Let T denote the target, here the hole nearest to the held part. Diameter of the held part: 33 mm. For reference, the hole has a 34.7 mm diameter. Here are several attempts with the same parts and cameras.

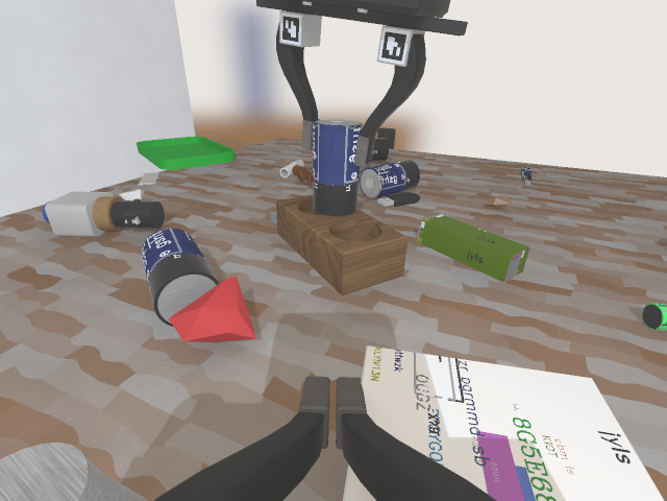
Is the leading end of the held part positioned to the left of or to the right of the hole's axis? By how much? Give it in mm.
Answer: right, 11.2 mm
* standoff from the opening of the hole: 0.4 mm

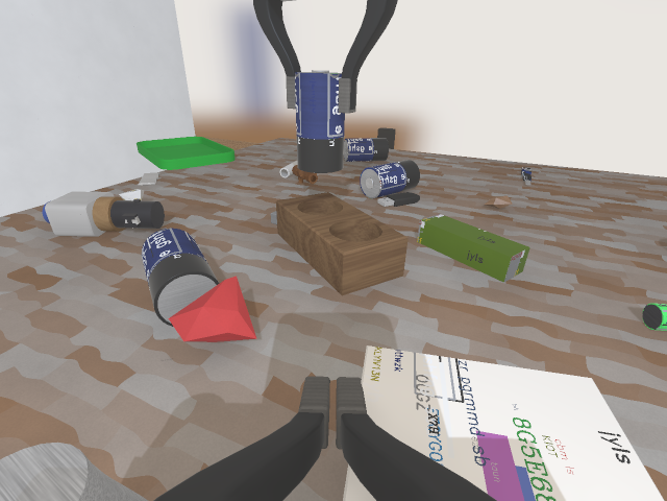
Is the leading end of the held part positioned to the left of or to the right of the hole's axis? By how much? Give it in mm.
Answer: 0.0 mm
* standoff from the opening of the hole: 30.0 mm

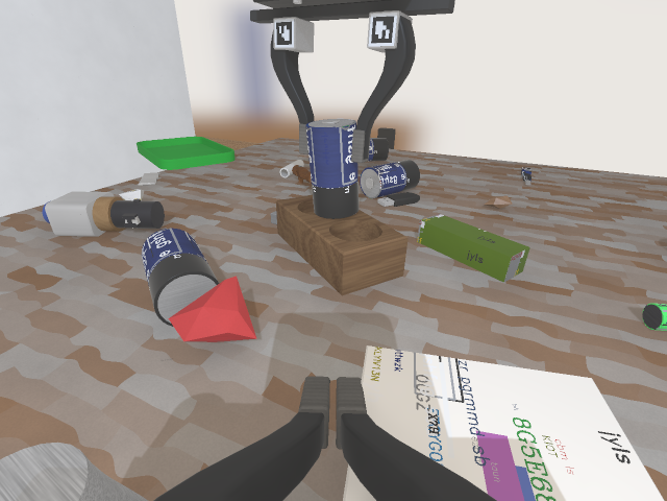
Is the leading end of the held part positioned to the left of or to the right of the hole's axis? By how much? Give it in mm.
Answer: right, 12.1 mm
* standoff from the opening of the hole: 1.4 mm

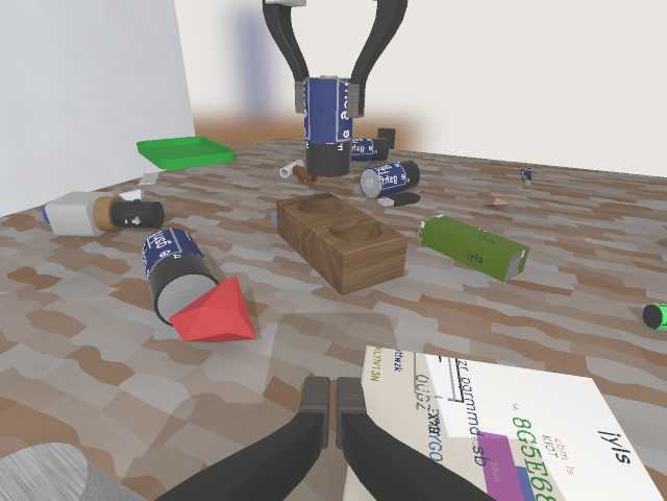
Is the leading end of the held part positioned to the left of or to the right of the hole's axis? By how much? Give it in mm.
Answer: right, 5.5 mm
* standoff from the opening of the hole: 27.0 mm

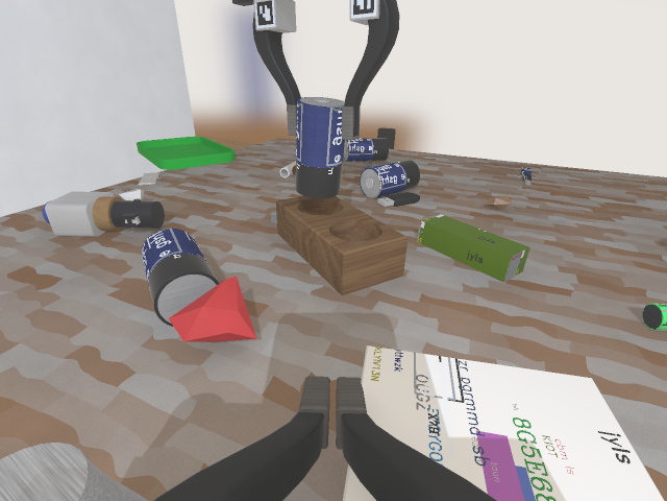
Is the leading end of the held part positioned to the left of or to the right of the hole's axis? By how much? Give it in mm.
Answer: left, 2.0 mm
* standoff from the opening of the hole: 13.9 mm
